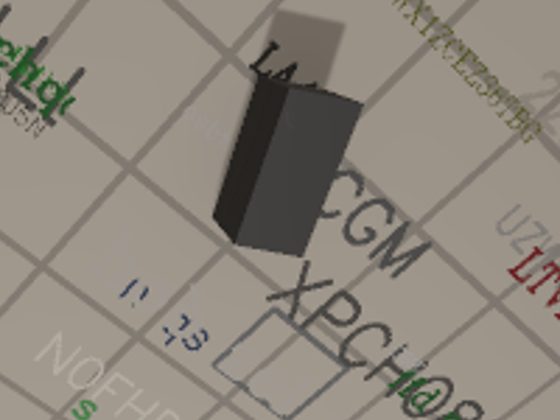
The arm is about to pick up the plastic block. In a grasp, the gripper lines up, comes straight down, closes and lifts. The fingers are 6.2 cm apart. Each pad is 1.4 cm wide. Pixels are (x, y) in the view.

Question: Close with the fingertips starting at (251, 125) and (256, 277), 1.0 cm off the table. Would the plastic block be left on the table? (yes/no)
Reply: yes
